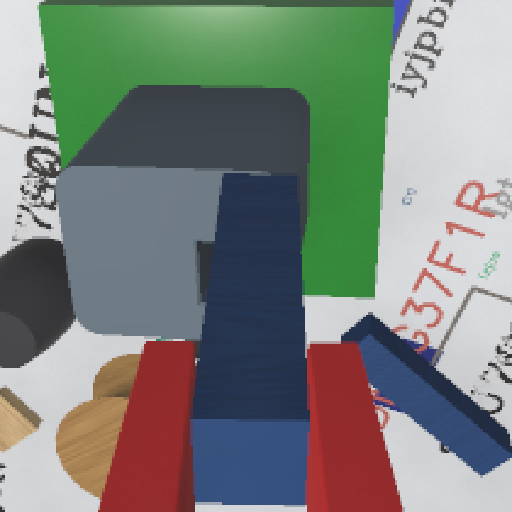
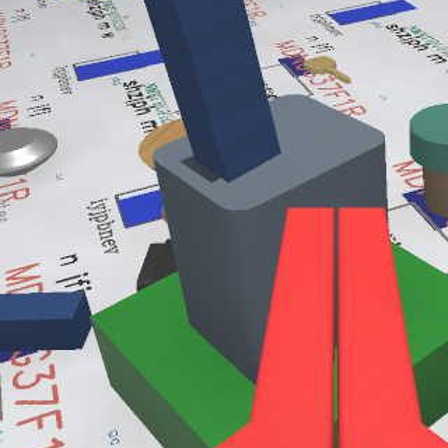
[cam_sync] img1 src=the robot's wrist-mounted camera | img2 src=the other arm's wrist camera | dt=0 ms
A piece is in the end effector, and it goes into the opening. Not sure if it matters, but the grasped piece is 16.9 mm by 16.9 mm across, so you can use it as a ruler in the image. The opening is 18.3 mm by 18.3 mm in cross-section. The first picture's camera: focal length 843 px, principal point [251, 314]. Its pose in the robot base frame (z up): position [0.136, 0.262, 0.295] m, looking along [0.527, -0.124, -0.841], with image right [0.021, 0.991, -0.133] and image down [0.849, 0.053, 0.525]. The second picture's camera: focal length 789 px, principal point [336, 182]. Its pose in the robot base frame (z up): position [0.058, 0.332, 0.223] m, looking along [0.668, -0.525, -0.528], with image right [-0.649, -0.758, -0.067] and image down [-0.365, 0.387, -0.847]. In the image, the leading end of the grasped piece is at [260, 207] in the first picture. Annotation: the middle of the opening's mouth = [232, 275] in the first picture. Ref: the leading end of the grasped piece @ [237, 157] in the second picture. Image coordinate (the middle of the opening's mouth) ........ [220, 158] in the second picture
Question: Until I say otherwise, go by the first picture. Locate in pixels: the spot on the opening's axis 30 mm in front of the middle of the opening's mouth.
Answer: [213, 337]
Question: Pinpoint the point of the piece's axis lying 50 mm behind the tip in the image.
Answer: [255, 331]
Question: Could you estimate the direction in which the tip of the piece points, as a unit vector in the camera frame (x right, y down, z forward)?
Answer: [0.03, -0.55, 0.83]
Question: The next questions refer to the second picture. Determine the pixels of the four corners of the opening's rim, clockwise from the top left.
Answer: [179, 159], [228, 138], [262, 157], [211, 181]
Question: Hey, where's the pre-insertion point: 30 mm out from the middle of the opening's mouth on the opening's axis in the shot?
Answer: [205, 68]
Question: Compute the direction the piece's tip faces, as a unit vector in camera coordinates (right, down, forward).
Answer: [0.17, 0.81, 0.56]
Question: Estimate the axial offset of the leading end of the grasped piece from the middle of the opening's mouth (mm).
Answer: 15 mm
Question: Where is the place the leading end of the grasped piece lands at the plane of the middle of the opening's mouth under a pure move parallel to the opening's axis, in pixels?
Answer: [245, 205]
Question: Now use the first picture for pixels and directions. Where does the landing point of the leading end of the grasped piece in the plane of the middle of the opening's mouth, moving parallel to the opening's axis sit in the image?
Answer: [268, 181]
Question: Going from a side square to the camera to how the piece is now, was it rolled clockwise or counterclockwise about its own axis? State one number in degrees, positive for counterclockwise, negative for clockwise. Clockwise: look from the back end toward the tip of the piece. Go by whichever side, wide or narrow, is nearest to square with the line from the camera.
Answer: 2
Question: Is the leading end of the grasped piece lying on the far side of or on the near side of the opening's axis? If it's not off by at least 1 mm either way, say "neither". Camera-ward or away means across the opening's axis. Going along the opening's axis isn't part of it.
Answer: Near side
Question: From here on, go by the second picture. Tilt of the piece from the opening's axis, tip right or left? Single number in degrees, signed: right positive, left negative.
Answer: 6
